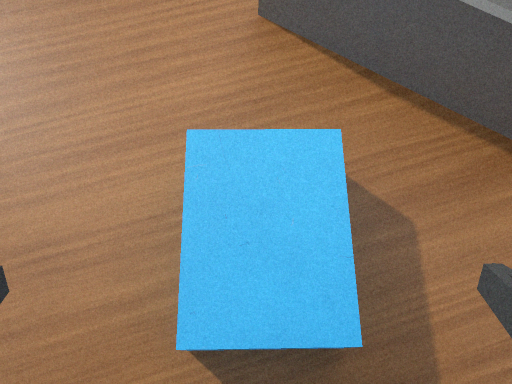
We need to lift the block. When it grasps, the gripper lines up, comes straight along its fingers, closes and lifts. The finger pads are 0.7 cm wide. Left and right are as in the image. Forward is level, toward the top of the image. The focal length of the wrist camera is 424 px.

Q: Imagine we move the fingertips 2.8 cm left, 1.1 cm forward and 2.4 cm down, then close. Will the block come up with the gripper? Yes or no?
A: No

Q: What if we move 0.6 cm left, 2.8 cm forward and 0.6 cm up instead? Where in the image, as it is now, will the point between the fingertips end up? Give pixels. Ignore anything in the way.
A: (221, 151)

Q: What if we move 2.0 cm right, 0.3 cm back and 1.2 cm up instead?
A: (351, 284)
